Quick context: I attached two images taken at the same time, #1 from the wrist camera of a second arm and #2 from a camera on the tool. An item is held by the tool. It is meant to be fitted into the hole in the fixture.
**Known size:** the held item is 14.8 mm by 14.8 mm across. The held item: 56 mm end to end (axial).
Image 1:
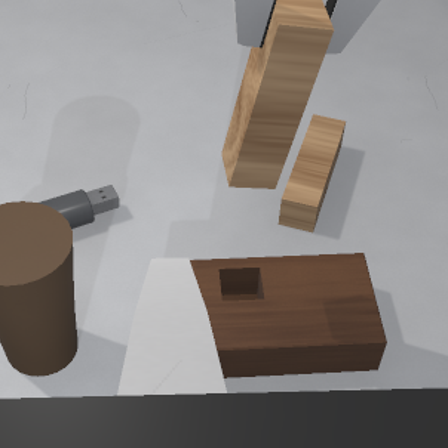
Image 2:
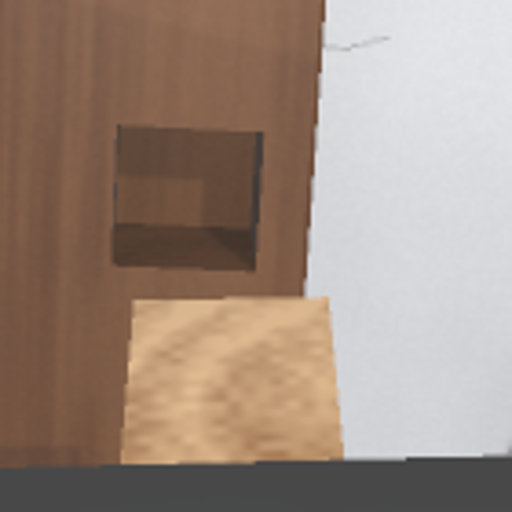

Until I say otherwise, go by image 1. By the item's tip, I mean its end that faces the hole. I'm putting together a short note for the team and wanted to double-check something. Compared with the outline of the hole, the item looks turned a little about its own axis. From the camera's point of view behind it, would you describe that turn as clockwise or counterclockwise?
Counterclockwise
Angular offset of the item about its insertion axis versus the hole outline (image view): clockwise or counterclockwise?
counterclockwise
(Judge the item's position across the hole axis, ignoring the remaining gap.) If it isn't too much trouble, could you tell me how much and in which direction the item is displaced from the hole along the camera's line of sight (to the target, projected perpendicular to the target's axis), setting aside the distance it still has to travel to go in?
3.1 mm away from the camera
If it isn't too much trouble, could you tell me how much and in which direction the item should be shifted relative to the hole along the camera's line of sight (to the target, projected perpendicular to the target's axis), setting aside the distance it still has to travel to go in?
3.1 mm toward the camera
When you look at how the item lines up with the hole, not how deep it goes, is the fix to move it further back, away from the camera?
No
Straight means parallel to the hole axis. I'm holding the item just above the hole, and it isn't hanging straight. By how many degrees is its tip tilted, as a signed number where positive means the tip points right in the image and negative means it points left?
-11°
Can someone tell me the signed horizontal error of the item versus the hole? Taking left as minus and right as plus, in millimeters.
-0.6 mm
